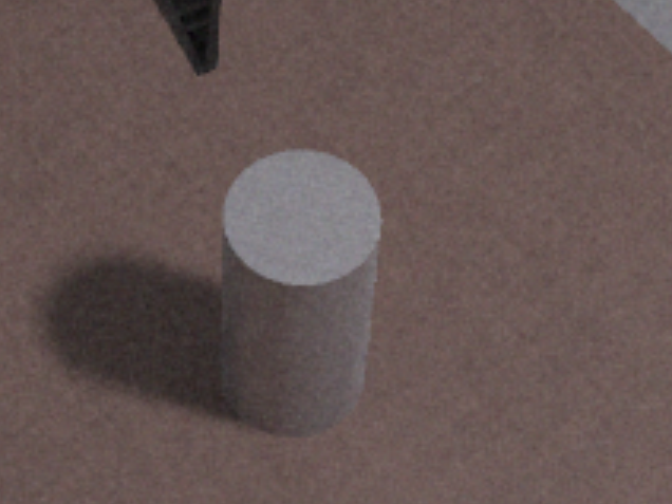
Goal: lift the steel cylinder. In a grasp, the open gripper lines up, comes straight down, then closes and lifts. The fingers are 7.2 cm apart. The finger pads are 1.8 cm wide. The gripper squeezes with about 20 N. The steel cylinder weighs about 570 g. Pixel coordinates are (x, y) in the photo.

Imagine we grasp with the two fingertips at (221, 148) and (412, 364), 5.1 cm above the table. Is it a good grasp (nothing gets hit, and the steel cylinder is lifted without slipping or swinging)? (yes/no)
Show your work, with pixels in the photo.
Way in: clear.
The fingers overlap it by 2.3 cm from their tips.
Width at the pads: 3.5 cm
Once gripped, the pads press on it head-on.
Weight: about 570 g
Center of mass: (296, 299), 0.6 cm horizontally from the middle of where it's gripped
The pads can hold that.
Answer: yes
